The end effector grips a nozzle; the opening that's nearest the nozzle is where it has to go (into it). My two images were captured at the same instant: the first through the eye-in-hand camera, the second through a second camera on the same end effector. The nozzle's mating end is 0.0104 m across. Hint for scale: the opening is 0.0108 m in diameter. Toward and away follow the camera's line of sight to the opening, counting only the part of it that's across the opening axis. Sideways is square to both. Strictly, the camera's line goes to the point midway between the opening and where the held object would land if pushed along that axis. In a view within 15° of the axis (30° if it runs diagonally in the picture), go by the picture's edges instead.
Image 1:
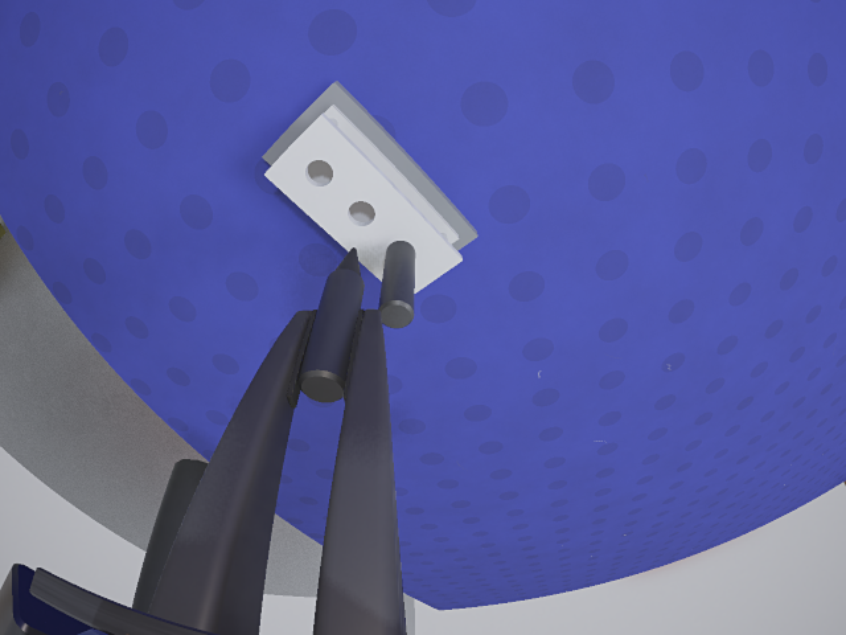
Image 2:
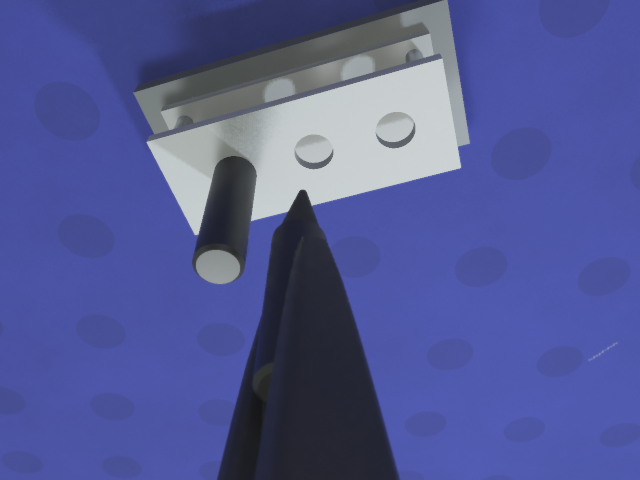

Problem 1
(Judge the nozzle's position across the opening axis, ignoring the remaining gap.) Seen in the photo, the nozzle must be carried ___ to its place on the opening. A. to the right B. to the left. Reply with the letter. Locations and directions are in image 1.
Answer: B

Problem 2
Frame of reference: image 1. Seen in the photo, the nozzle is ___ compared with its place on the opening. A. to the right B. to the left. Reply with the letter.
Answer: A

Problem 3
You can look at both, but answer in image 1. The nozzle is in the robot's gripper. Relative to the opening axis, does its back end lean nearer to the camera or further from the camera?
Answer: Further

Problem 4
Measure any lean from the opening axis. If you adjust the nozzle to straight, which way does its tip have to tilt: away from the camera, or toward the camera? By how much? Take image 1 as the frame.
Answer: Away from the camera, 2 degrees

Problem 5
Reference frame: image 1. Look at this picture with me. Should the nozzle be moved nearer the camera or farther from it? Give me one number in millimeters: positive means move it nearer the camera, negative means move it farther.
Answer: +3 mm

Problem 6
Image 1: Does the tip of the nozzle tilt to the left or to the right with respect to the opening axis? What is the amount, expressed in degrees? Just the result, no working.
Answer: Left, 1°
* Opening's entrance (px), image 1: [361, 213]
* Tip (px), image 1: [353, 250]
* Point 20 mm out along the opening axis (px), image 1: [354, 238]
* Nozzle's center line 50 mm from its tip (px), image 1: [328, 357]
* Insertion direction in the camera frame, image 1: [-0.03, -0.64, 0.77]
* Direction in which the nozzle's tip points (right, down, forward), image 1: [-0.03, -0.66, 0.75]
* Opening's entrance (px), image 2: [313, 152]
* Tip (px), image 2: [302, 193]
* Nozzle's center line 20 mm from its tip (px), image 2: [299, 241]
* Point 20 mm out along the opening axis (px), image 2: [314, 191]
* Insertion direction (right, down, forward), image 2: [-0.02, -0.60, 0.80]
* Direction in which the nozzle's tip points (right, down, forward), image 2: [0.01, -0.59, 0.81]
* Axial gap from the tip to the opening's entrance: 23 mm
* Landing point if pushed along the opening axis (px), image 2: [303, 148]
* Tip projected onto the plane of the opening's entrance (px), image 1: [362, 221]
